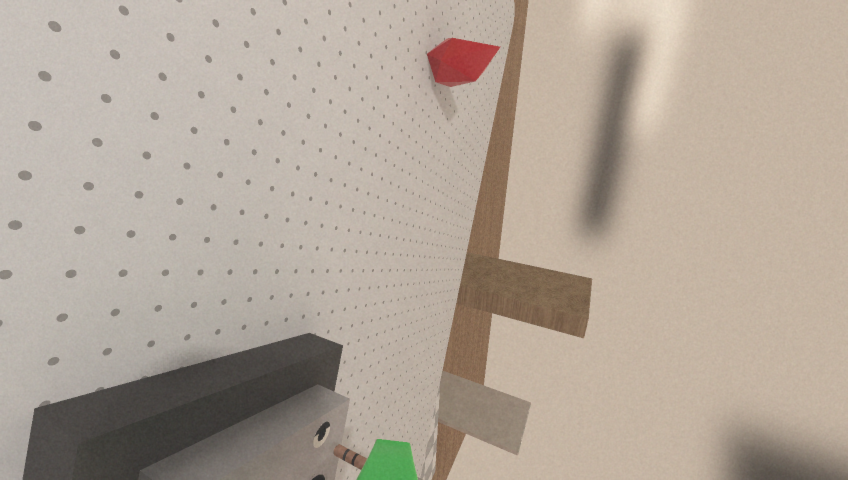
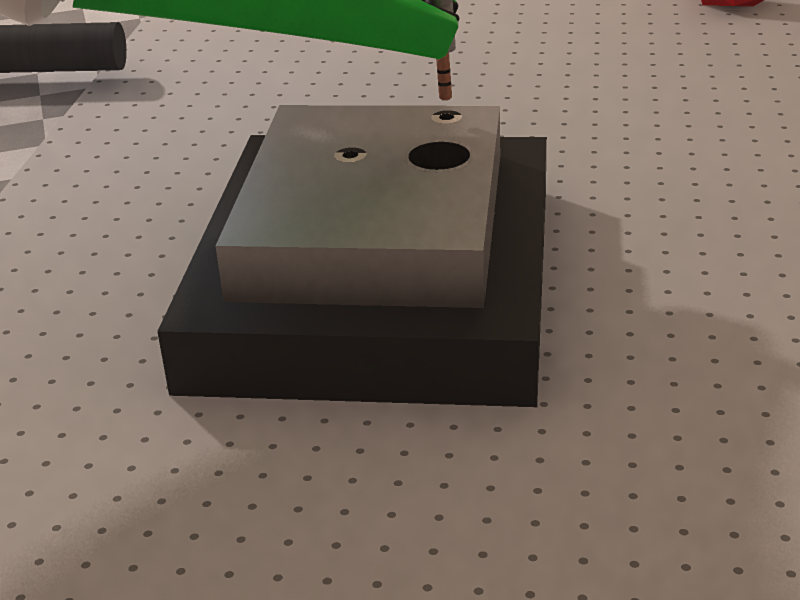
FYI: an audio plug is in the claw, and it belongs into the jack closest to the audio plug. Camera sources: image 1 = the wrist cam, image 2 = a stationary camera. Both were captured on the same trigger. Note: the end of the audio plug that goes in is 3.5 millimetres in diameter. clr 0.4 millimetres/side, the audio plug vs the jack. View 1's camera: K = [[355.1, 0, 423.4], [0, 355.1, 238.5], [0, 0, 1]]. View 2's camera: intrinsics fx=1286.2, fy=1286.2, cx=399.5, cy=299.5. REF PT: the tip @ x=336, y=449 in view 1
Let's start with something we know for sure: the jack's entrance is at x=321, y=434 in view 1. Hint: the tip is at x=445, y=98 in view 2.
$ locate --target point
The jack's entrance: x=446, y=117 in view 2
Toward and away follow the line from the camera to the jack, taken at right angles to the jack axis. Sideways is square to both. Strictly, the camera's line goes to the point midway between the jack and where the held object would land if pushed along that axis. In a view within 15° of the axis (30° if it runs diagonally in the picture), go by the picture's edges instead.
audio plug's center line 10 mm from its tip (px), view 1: x=360, y=462
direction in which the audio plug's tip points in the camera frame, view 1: [-0.89, -0.16, 0.43]
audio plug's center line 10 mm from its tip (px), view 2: x=443, y=63
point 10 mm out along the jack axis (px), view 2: x=445, y=82
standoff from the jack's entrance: 6 mm
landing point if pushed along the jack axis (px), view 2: x=446, y=120
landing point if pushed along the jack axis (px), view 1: x=320, y=441
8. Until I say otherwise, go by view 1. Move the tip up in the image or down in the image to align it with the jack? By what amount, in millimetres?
up, 2 mm
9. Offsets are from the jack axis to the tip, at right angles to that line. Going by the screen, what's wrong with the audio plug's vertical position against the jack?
It's low
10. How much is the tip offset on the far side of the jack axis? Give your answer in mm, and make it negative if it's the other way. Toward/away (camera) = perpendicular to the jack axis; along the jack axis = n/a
2
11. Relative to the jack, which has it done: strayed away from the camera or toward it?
away
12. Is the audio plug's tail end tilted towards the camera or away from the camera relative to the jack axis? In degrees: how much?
towards, 3 degrees
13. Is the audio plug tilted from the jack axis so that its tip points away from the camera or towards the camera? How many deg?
away, 3 degrees
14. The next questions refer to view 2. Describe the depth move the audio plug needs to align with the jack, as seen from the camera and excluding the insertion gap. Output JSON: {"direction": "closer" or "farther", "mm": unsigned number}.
{"direction": "farther", "mm": 2}
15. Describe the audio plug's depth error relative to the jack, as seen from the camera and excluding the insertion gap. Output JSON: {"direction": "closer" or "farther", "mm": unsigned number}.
{"direction": "closer", "mm": 2}
